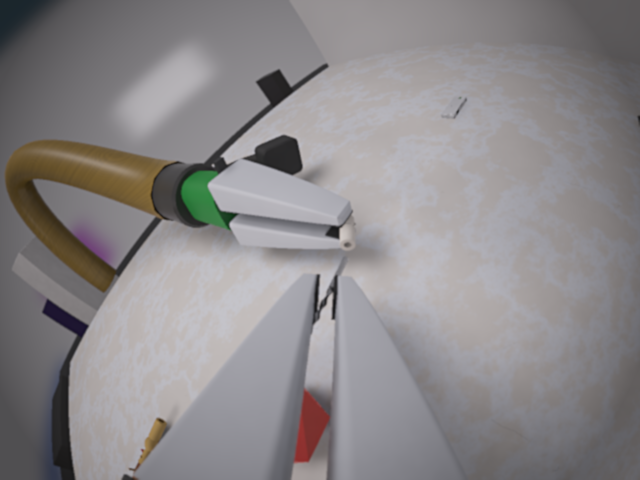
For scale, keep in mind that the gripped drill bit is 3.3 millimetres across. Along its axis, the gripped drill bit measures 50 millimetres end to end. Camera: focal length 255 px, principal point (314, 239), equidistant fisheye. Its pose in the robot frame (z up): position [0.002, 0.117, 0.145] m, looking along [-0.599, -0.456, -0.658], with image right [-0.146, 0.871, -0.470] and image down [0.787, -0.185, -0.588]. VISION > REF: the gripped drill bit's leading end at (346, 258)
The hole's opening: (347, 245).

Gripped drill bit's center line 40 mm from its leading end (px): (316, 317)
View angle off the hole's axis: 45 deg
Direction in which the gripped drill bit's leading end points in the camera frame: [0.41, -0.62, 0.67]
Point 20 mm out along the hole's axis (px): (347, 272)
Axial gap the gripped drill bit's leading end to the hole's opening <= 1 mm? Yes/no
No
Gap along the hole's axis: 10 mm
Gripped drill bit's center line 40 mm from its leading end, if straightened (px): (345, 323)
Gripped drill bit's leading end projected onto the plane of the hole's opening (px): (346, 245)
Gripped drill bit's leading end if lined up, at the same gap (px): (347, 258)
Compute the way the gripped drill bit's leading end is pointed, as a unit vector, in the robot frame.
[-0.95, 0.17, -0.27]
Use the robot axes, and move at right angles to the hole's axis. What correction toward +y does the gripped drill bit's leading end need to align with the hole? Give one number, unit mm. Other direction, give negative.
1
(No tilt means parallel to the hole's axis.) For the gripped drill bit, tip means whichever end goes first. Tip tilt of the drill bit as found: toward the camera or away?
As found, the tip is tilted 3° away from the camera.
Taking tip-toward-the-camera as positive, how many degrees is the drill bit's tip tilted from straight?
-3 degrees
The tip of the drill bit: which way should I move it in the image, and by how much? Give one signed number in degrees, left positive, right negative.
19°
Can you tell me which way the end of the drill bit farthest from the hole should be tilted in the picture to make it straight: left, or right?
Right
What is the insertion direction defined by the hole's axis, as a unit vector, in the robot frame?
[-0.99, -0.12, -0.11]
